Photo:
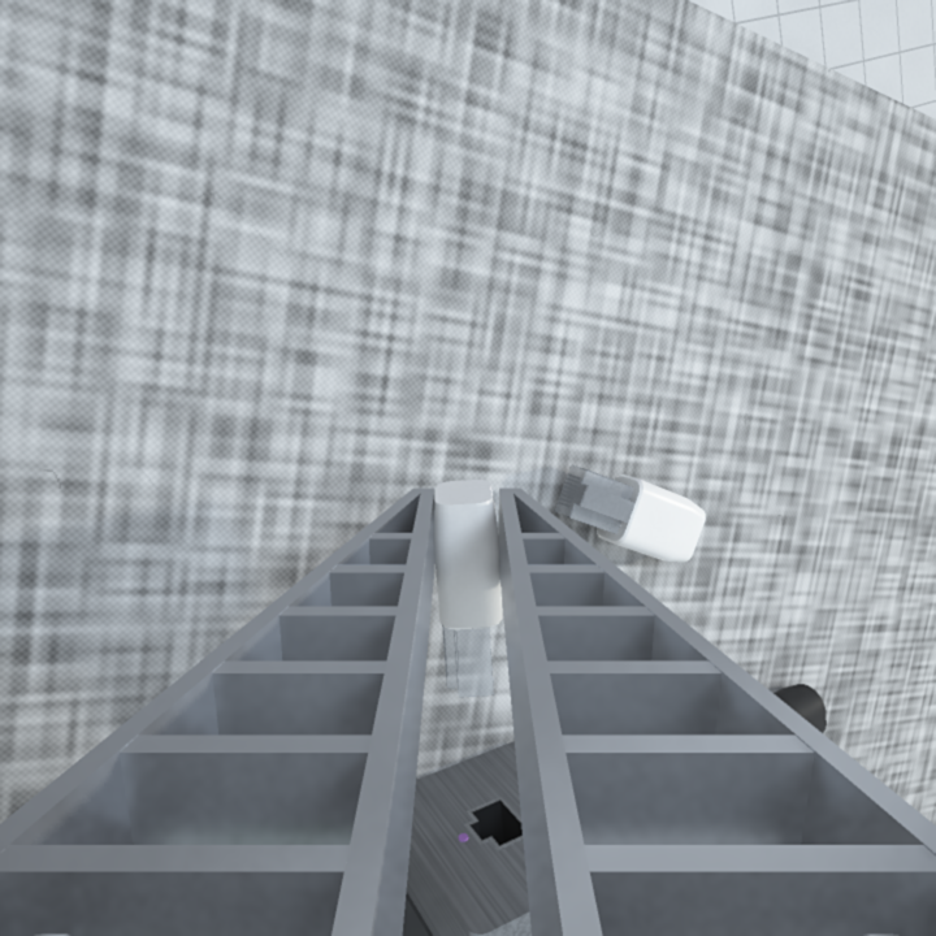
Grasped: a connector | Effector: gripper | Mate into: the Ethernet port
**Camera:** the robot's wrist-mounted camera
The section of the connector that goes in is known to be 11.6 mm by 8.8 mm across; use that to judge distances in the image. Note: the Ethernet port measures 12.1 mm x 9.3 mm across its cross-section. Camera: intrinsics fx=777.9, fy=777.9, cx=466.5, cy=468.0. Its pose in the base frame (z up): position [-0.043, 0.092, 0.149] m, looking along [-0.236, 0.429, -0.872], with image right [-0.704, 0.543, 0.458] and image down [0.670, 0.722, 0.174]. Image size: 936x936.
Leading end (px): (475, 680)
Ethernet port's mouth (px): (500, 822)
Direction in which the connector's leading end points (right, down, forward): [0.06, 0.96, 0.27]
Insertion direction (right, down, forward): [0.09, 0.97, 0.24]
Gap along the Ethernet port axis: 34 mm
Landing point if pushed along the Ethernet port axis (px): (490, 832)
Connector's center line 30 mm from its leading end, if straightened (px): (461, 533)
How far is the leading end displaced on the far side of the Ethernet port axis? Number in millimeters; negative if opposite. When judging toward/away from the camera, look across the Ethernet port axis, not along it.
-3
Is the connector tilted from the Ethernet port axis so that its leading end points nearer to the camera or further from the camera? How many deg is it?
Further, 2 degrees
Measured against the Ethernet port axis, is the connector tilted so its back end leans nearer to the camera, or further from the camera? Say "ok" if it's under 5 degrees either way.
ok
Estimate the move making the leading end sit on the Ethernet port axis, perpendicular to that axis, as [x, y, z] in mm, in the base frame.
[-2.6, 1.6, -1.7]
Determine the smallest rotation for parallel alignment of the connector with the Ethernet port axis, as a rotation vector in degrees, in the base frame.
[2, -1, 1]
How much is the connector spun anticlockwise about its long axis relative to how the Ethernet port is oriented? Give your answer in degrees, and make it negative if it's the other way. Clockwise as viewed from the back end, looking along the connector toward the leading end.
-27
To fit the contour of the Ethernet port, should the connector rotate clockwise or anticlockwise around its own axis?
Anticlockwise
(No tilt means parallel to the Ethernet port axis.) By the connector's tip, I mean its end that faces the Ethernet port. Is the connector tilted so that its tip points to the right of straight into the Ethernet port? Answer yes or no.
no
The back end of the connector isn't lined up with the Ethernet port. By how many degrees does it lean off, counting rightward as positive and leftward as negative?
+2°
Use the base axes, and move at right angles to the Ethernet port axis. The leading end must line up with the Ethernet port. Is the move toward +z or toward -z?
-z
